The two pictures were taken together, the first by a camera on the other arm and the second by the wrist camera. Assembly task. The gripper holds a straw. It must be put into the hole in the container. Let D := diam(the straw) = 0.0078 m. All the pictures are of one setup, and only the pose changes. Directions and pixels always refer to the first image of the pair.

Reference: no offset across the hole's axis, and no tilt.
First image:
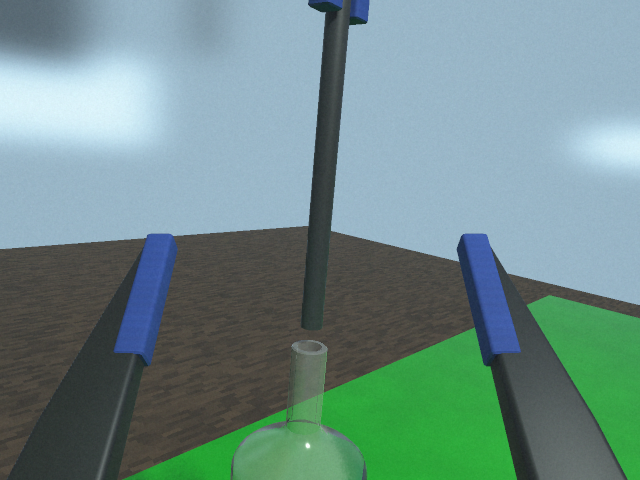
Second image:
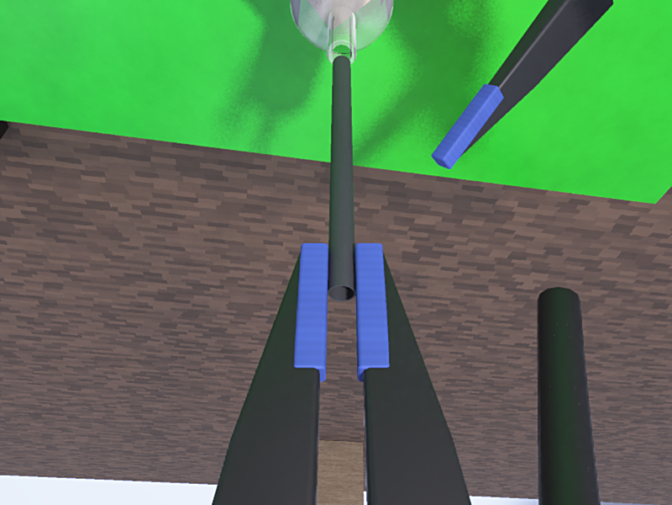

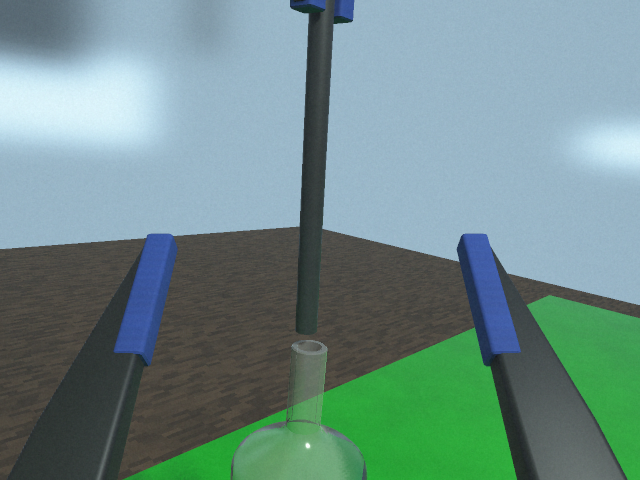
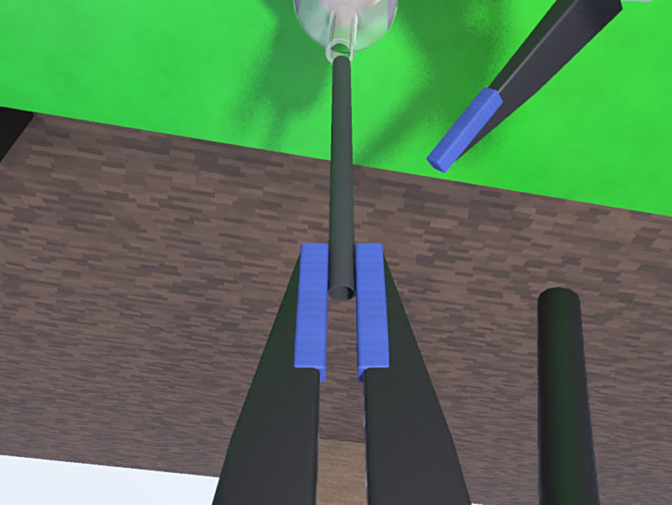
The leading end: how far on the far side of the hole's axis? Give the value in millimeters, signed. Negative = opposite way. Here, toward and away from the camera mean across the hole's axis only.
0

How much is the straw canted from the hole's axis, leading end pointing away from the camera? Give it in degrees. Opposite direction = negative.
+3
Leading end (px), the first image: [306, 330]
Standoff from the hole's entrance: 6 mm

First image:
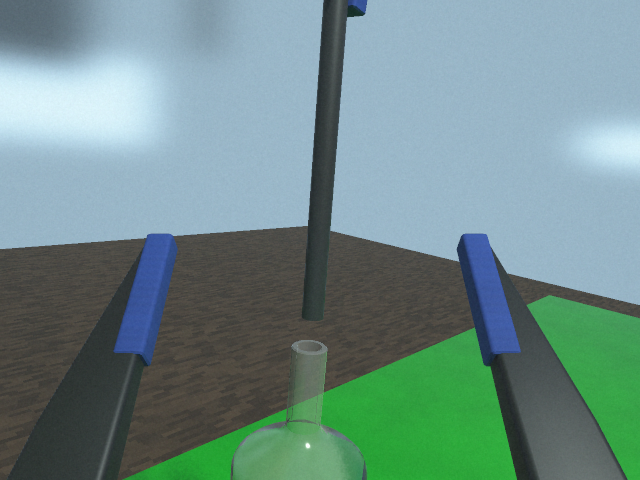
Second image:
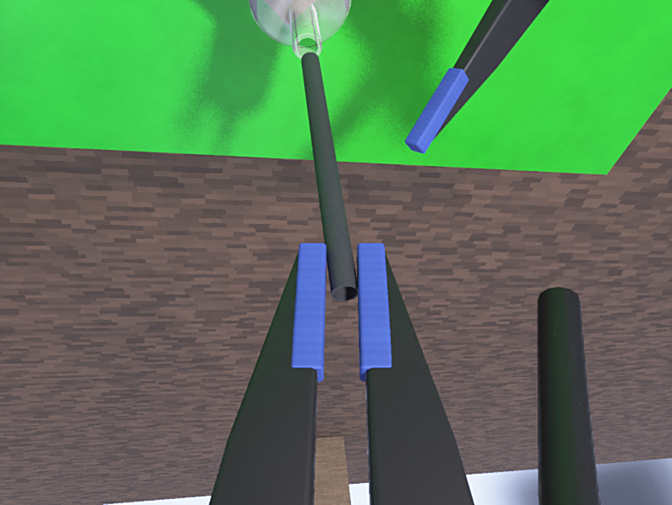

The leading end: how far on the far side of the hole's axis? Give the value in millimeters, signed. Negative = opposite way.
0

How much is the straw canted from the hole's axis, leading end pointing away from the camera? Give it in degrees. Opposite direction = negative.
0
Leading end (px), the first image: [312, 317]
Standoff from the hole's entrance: 11 mm

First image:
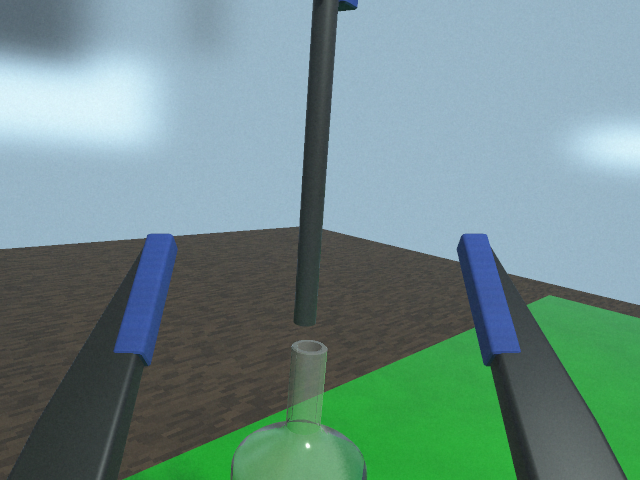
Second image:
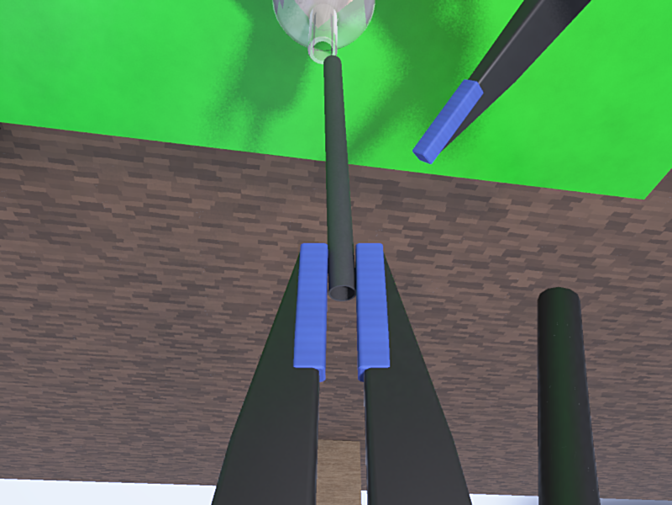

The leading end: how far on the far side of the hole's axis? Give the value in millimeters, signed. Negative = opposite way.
-4

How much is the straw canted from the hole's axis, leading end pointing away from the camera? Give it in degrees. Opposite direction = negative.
+1
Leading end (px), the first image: [304, 322]
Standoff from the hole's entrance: 10 mm

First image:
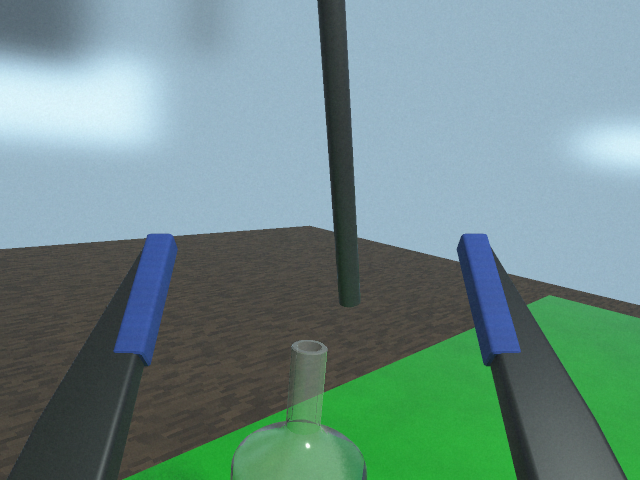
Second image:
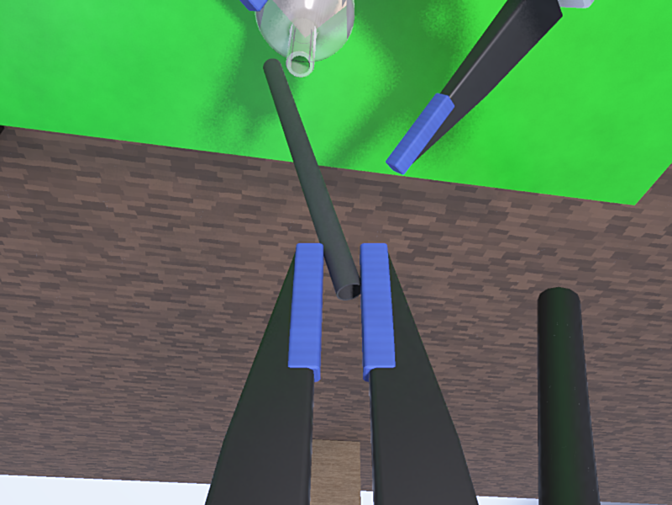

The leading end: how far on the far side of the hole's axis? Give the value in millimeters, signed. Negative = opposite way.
+4

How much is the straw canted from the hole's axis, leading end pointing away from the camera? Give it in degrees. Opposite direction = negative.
+13
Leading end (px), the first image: [349, 301]
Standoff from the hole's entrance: 17 mm

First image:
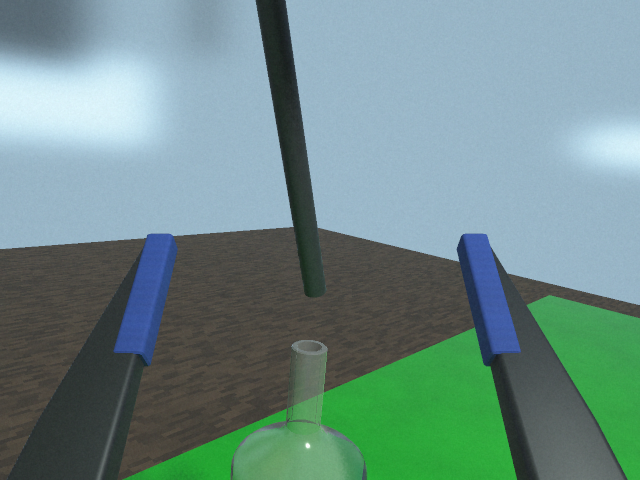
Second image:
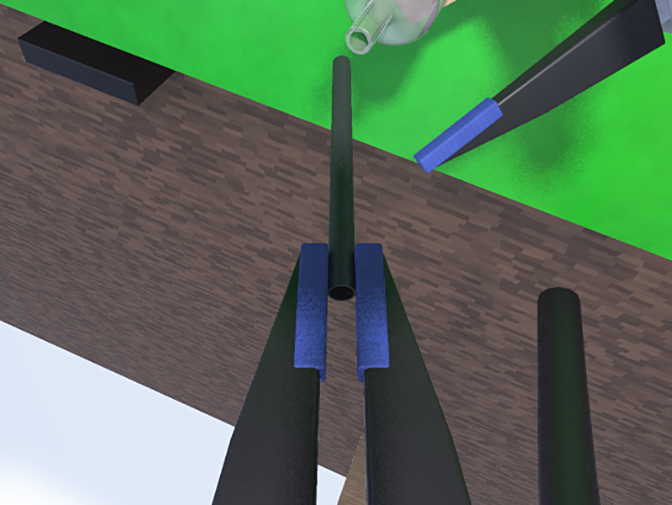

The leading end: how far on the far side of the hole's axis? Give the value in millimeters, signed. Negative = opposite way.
0

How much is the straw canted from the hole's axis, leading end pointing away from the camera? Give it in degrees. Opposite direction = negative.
+18
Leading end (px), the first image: [315, 291]
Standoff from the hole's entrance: 21 mm
